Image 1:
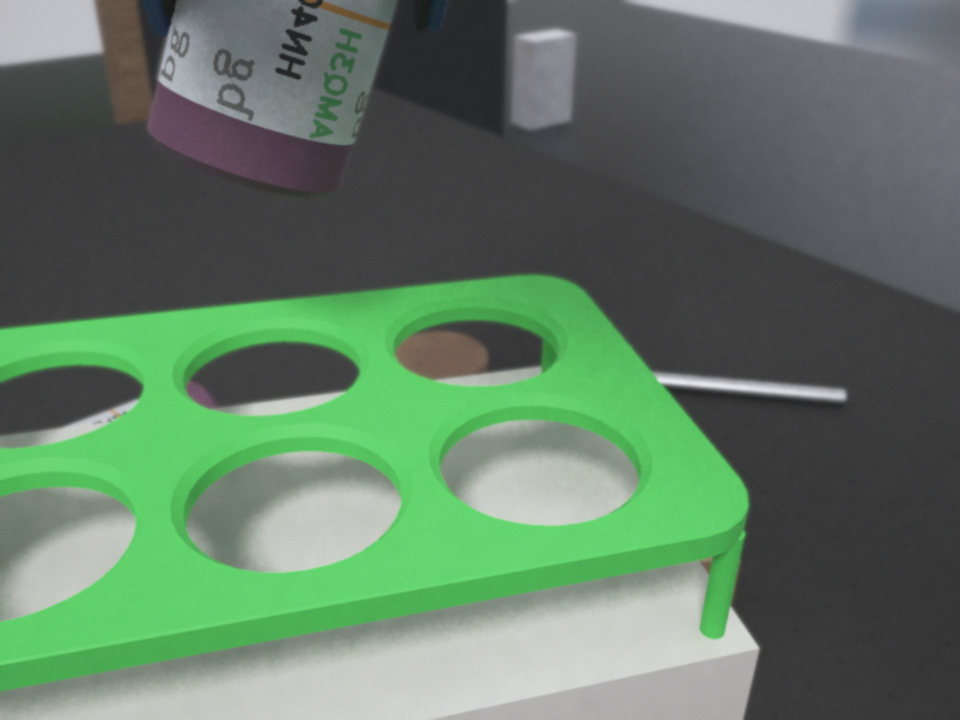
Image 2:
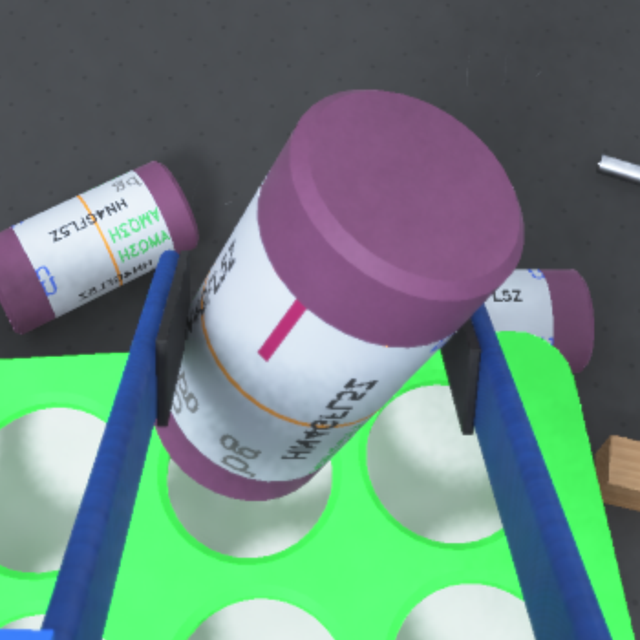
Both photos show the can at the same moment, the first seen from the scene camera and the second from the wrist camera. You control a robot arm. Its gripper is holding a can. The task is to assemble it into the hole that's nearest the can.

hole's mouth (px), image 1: [272, 362]
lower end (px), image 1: [244, 165]
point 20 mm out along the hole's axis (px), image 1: [263, 283]
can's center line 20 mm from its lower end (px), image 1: [270, 67]
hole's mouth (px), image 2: [249, 468]
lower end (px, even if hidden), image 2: [240, 409]
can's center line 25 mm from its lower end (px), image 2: [286, 349]
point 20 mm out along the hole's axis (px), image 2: [248, 440]
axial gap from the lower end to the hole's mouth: 48 mm
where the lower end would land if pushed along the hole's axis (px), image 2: [244, 481]
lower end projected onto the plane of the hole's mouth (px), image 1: [267, 369]

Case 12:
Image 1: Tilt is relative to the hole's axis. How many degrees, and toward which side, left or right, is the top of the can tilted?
20.8 degrees, right

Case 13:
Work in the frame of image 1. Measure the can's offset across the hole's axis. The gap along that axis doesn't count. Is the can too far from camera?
No

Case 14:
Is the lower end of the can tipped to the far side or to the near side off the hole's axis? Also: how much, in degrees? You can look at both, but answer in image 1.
5.8° to the near side

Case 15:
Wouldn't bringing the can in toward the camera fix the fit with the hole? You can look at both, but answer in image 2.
No

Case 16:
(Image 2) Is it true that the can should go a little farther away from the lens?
Yes

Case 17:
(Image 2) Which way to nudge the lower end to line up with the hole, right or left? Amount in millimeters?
1 mm right

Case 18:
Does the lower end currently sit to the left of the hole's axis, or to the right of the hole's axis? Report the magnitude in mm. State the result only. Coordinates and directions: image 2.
1 mm left
